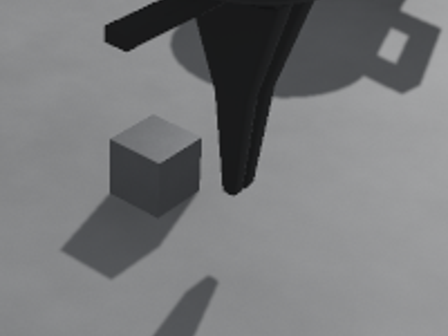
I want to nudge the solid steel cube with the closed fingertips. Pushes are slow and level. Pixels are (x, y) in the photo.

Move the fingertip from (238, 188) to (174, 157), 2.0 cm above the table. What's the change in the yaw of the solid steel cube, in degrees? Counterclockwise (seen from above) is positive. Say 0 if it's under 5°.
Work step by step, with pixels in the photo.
In the photo, it goes mostly left.
The center of mass is at (155, 165). Projected to the push's height, it's at (155, 147).
The push's line passes through the center of mass.
Pushing left, through the center of mass, slides it with almost no turn.
Answer: 0
